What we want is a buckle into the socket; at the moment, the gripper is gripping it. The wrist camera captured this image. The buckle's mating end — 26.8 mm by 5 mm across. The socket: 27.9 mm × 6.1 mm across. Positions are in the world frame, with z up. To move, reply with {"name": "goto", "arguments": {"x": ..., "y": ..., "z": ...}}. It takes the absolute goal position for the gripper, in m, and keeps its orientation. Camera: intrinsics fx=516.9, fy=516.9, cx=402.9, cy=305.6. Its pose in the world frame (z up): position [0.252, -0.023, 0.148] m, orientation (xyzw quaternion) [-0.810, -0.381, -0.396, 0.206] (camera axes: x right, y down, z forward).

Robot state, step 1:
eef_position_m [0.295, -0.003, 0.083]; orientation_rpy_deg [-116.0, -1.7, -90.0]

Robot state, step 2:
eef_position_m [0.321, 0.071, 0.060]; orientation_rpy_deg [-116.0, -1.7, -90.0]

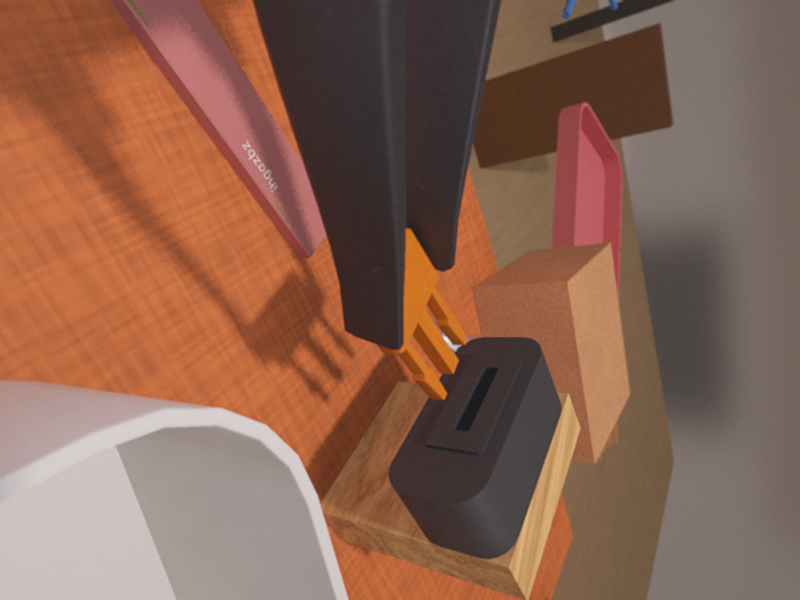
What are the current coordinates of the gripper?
[0.321, 0.071, 0.060]
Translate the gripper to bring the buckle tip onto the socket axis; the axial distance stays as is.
{"name": "goto", "arguments": {"x": 0.321, "y": 0.071, "z": 0.065}}
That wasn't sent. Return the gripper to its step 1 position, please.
{"name": "goto", "arguments": {"x": 0.295, "y": -0.003, "z": 0.083}}
